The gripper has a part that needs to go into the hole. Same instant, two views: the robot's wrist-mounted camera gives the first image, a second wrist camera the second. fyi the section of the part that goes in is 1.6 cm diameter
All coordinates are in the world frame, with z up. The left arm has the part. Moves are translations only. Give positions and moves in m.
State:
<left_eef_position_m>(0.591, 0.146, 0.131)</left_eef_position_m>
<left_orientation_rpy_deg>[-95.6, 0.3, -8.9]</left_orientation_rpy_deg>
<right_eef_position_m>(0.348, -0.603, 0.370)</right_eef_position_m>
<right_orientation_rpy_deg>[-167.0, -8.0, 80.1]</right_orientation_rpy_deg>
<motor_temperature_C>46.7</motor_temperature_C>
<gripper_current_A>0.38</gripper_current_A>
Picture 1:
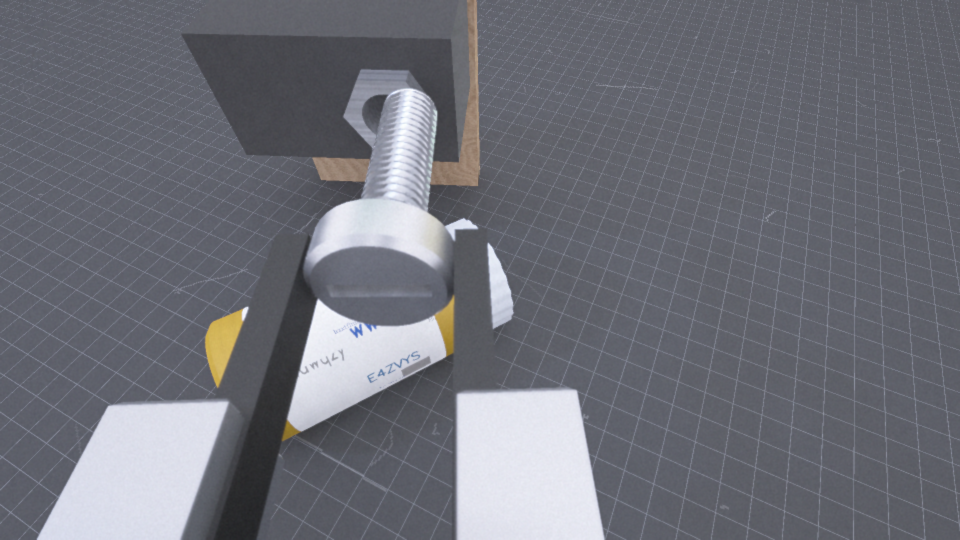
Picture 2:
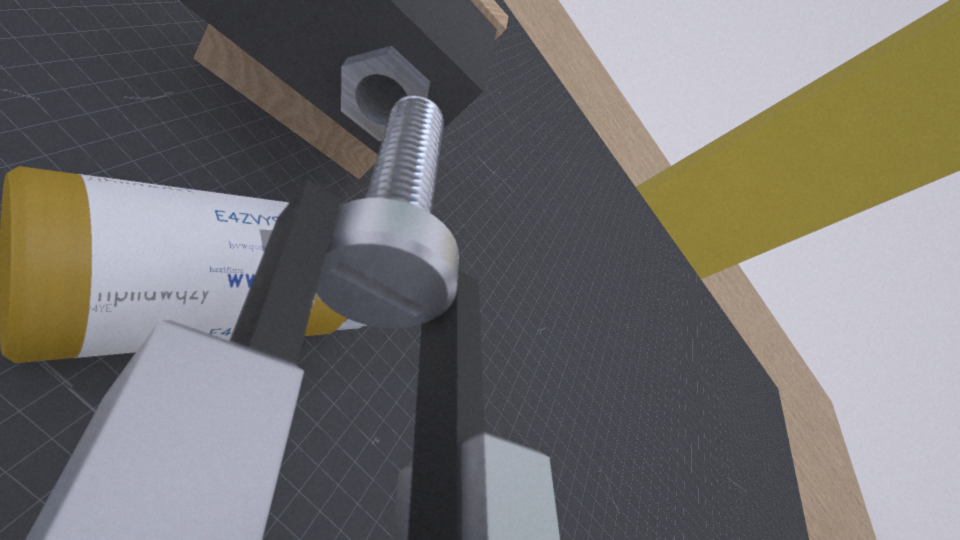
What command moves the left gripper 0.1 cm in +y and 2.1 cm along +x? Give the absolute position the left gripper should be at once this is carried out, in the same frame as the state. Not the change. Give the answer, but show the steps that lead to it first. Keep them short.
Now at (0.591, 0.146, 0.131)
Move by (0.021, 0.001, 0.000)
x: 0.591 + 0.021 = 0.612
y: 0.146 + 0.001 = 0.147
z: 0.131 + 0.000 = 0.131
So: (0.612, 0.147, 0.131)
